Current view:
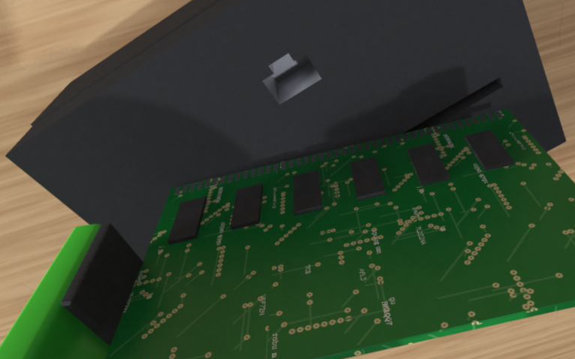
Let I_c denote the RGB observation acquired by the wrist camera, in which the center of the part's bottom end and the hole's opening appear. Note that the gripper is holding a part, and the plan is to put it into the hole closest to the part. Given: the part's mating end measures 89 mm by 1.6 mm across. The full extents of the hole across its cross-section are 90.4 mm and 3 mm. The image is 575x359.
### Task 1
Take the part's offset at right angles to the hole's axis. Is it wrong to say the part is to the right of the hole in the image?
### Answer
Yes

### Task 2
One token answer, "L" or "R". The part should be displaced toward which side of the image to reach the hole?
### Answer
R

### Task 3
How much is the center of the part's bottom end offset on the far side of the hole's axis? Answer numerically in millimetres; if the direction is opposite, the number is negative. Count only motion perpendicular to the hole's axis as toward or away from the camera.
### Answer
-7.9

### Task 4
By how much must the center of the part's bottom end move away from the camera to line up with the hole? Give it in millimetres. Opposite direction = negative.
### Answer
7.9

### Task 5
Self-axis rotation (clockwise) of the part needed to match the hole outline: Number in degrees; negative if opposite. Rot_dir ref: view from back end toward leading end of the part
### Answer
-17

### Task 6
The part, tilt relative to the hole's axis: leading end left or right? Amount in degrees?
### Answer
Right, 4°

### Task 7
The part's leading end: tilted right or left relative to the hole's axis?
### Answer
Right
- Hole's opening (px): (352, 168)
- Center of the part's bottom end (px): (338, 151)
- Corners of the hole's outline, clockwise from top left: (216, 241), (496, 78), (500, 88), (223, 247)
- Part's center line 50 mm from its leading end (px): (361, 291)
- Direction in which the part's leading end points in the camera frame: [-0.11, -0.56, 0.82]
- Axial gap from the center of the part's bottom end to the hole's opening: 2.9 mm
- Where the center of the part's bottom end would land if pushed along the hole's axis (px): (337, 146)
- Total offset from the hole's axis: 8.2 mm
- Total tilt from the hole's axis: 4°
